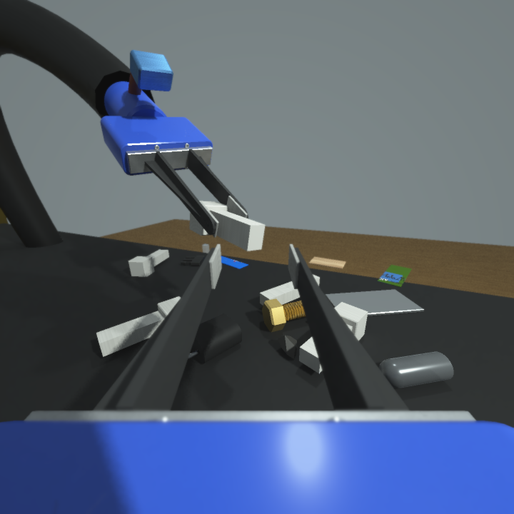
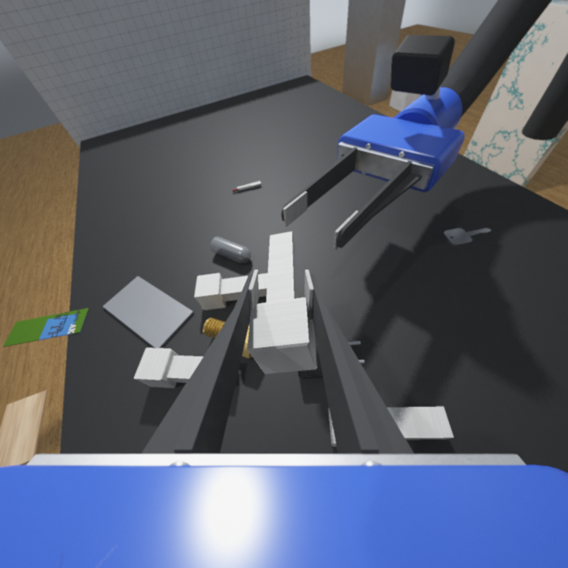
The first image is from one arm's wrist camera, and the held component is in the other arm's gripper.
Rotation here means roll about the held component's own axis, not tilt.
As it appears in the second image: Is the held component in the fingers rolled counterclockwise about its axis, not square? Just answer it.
Yes
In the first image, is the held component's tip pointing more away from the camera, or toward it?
Toward
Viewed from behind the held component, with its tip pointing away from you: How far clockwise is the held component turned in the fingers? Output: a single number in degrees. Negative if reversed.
-13
